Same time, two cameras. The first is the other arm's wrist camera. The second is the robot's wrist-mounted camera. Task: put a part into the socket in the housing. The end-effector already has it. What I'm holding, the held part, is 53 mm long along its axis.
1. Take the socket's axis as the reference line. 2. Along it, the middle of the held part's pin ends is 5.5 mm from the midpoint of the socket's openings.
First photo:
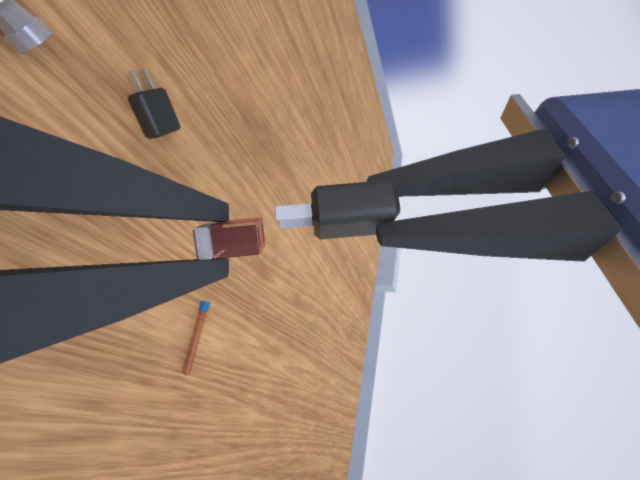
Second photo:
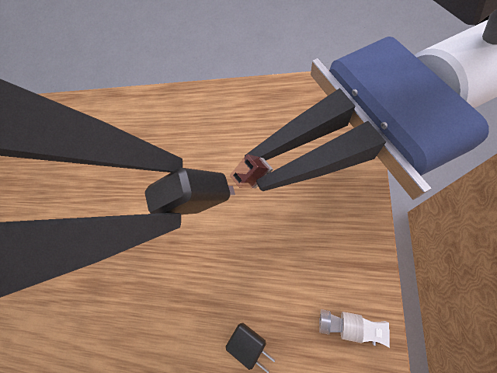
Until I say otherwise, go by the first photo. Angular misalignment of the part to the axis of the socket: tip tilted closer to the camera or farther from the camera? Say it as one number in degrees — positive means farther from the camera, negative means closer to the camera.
0.5

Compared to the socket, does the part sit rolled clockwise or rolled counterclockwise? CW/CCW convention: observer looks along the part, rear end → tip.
clockwise

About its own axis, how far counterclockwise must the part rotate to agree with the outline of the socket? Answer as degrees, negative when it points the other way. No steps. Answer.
23.2

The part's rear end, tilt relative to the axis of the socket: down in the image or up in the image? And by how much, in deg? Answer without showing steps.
0.6° down

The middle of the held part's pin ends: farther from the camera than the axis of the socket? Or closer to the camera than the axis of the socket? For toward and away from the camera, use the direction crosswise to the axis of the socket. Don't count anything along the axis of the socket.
farther

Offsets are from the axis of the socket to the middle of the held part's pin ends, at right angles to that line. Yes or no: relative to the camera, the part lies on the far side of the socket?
Yes

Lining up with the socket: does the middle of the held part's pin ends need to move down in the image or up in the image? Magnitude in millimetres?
6.3 mm down

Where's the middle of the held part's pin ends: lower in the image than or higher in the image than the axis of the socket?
higher

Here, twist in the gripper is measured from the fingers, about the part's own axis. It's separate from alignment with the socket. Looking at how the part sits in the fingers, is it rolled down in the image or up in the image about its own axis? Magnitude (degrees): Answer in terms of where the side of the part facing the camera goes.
21.0° down
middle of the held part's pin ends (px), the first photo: (277, 218)
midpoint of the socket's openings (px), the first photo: (261, 234)
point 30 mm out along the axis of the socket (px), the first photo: (334, 227)
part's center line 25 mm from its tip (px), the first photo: (331, 213)
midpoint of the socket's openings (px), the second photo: (243, 171)
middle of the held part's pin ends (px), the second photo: (226, 194)
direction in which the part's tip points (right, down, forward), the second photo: [0.52, 0.03, 0.85]
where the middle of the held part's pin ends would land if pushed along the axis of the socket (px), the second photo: (231, 193)
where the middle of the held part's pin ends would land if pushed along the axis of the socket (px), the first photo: (265, 219)
